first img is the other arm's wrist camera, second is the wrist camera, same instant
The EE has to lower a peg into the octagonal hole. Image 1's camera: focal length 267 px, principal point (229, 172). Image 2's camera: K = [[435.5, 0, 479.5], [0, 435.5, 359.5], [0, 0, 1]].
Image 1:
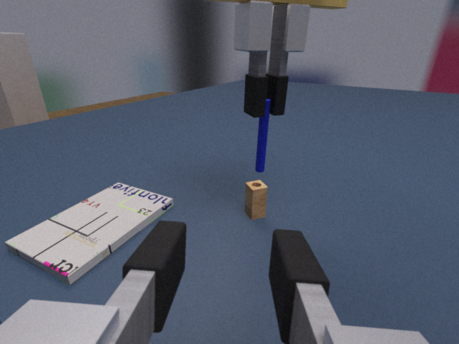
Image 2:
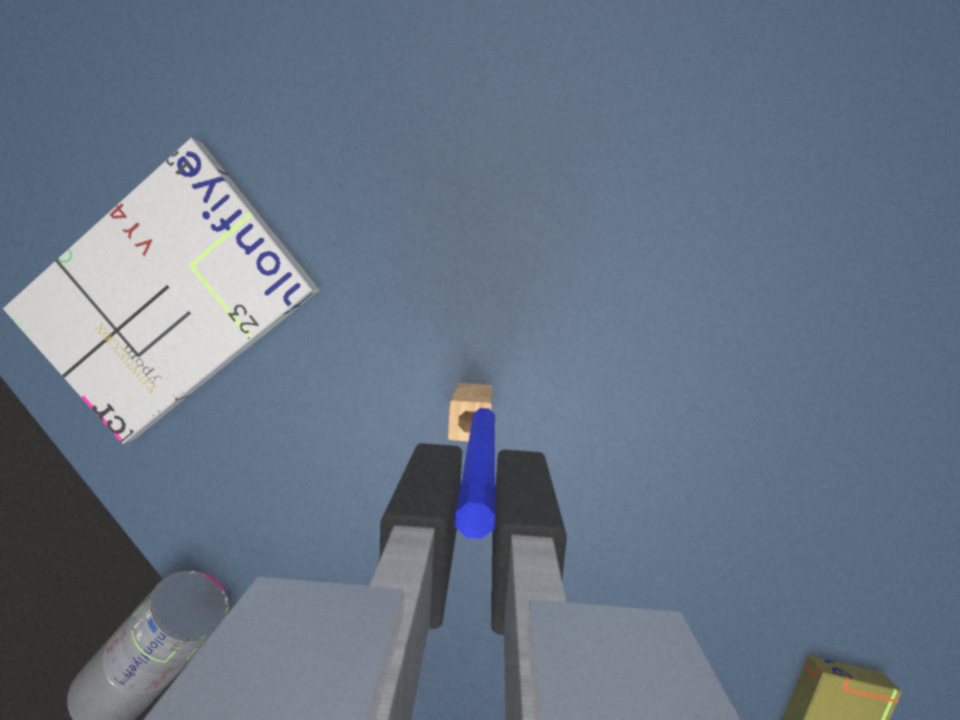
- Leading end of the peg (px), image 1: (259, 170)
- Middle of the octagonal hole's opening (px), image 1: (256, 184)
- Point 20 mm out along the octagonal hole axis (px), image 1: (257, 164)
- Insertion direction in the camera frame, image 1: [-0.01, 0.90, 0.43]
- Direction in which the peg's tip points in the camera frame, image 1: [-0.02, 0.89, 0.46]
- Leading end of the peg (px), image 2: (483, 418)
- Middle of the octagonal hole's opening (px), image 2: (469, 421)
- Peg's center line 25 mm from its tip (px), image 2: (481, 447)
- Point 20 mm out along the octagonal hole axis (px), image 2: (465, 440)
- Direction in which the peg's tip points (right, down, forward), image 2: [0.04, -0.19, 0.98]
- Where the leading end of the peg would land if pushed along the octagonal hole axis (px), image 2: (484, 409)
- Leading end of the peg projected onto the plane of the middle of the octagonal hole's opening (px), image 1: (259, 181)

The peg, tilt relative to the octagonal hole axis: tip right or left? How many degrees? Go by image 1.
1.1° left

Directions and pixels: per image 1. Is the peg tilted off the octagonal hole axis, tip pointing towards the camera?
No

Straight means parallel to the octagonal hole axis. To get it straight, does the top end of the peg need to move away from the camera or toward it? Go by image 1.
Away

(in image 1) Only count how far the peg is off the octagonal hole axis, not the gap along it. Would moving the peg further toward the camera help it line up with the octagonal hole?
Yes

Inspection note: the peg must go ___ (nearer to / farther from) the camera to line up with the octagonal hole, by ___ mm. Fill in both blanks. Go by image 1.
Nearer to, 7 mm
